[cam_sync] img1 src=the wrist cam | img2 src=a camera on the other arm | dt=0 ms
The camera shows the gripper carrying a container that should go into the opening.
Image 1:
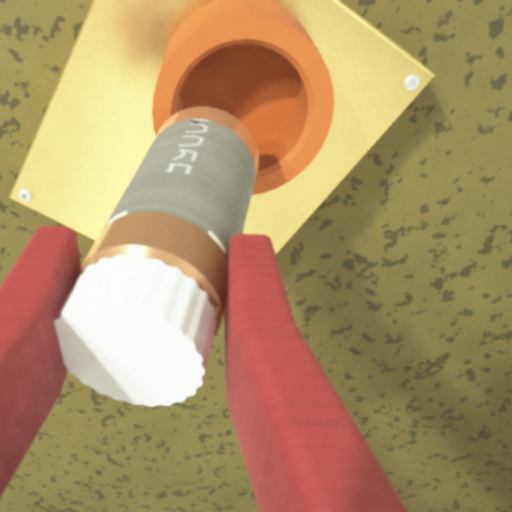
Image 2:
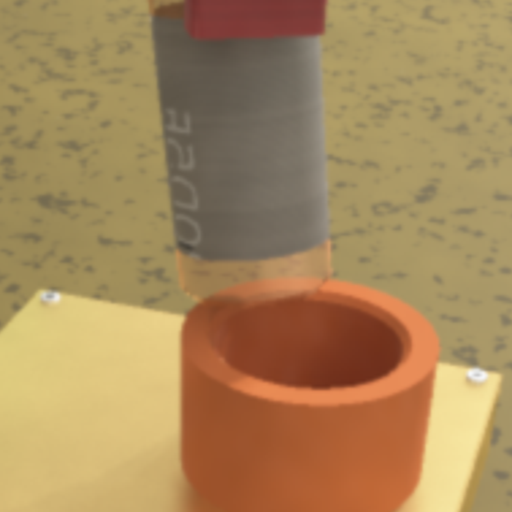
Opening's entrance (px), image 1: (241, 116)
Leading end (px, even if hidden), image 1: (207, 155)
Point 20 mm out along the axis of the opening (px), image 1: (245, 145)
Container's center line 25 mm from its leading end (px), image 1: (188, 203)
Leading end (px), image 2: (256, 286)
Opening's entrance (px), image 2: (310, 336)
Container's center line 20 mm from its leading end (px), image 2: (248, 184)
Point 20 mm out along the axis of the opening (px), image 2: (317, 241)
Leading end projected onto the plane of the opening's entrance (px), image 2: (255, 317)
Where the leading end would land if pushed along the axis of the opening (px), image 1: (207, 145)
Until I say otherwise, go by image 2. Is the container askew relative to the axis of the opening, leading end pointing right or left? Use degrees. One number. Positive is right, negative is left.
7
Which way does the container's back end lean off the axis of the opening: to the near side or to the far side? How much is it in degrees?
Far side, 9°
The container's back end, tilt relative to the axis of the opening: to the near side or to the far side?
Far side
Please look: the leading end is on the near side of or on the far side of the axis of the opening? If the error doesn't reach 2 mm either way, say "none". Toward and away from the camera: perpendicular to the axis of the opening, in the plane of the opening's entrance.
Far side
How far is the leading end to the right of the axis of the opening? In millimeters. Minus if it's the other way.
-11.3
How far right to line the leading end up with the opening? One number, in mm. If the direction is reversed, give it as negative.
11.3
